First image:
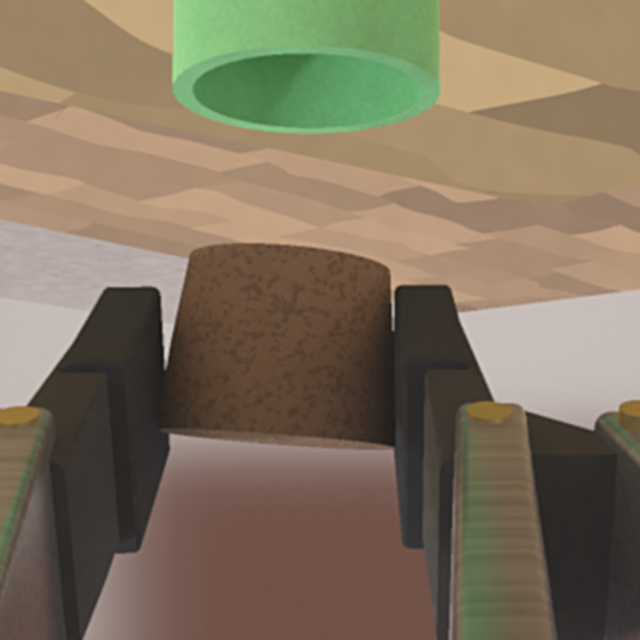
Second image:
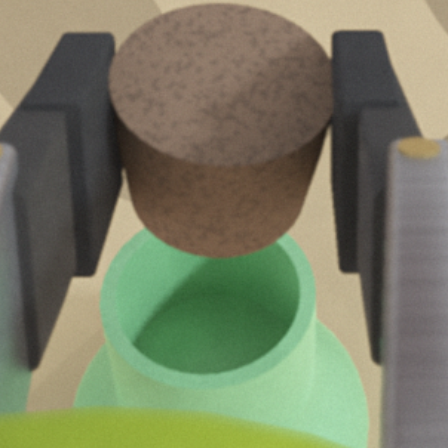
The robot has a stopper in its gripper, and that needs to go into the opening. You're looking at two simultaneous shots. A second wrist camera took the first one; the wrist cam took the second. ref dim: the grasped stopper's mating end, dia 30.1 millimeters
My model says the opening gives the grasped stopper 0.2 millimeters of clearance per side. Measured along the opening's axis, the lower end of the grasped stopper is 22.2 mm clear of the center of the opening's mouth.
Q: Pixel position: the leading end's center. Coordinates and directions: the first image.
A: (290, 264)

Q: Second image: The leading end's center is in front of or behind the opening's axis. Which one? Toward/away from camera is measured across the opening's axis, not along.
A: Behind

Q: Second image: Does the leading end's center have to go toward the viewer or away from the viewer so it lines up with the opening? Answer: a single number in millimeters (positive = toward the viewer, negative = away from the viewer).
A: 4

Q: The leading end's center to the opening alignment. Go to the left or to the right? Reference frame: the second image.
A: Left

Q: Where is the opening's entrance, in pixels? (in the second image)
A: (208, 292)

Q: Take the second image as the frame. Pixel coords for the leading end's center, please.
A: (218, 186)

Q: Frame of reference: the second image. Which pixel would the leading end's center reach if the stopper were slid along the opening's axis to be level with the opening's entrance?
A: (224, 268)

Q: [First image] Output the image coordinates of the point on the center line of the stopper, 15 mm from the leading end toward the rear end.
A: (281, 374)

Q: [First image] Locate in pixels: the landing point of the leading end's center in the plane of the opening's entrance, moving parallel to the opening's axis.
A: (290, 105)

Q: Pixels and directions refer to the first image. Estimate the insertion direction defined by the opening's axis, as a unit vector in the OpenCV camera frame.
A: [-0.01, -0.99, 0.12]

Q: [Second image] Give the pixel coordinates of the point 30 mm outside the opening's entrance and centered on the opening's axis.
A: (197, 179)

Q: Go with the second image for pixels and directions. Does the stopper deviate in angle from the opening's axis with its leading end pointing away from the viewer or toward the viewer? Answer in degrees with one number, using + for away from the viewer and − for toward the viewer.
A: 0

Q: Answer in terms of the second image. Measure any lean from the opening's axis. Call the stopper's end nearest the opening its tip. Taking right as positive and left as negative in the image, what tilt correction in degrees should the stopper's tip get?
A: 5°

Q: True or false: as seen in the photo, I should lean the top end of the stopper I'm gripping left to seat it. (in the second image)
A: True

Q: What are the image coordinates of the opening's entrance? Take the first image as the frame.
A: (307, 93)
